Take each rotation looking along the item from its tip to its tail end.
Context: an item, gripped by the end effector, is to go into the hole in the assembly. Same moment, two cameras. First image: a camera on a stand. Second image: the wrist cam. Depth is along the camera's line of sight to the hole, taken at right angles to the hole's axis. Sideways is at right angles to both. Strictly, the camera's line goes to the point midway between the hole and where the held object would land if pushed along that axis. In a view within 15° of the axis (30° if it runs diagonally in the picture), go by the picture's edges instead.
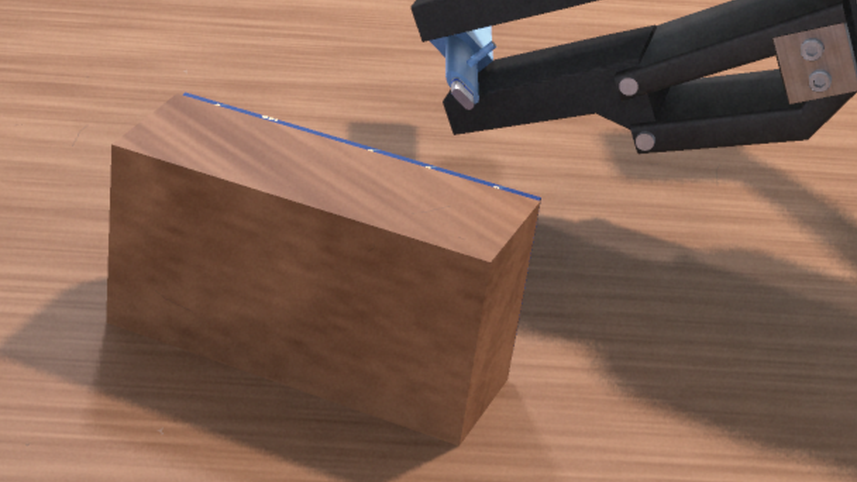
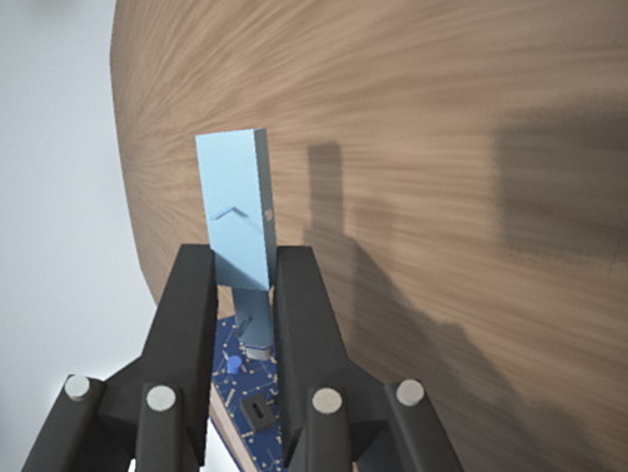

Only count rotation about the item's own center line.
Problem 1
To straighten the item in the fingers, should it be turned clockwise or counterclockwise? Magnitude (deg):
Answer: clockwise, 23 degrees
